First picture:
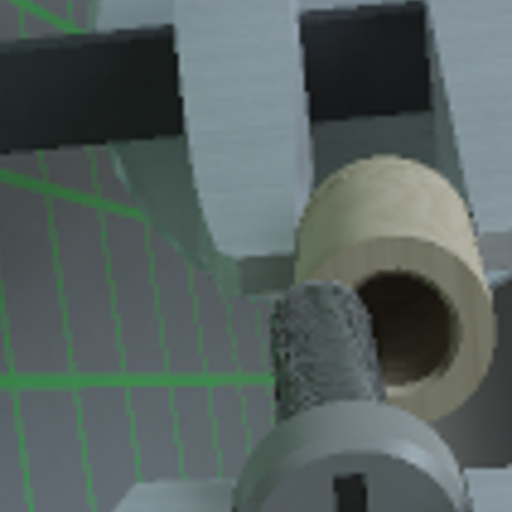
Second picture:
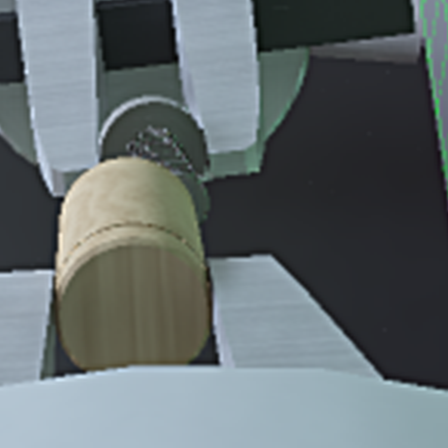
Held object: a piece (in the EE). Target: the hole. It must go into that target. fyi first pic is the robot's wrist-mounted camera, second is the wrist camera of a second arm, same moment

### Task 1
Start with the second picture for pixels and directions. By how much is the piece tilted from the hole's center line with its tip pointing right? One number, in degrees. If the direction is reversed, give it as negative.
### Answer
+4

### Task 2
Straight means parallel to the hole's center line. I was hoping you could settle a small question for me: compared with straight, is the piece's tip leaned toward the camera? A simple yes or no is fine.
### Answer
Yes

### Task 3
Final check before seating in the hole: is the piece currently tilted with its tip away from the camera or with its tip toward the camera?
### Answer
It is tilted with its tip 6° toward the camera.

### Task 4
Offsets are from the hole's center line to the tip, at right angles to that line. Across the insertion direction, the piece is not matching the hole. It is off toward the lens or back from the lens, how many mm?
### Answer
Toward the lens, 1.3 mm.
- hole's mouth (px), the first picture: [394, 333]
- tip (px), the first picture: [318, 323]
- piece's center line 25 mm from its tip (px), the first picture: [343, 472]
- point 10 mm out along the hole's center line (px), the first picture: [399, 375]
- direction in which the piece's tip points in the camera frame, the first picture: [-0.10, -0.29, 0.95]
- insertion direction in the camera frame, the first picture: [-0.03, -0.19, 0.98]
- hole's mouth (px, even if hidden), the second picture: [128, 222]
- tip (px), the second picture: [176, 204]
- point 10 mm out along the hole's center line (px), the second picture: [126, 194]
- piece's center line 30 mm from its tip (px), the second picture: [153, 154]
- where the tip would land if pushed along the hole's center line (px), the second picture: [177, 206]
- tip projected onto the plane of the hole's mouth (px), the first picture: [318, 321]
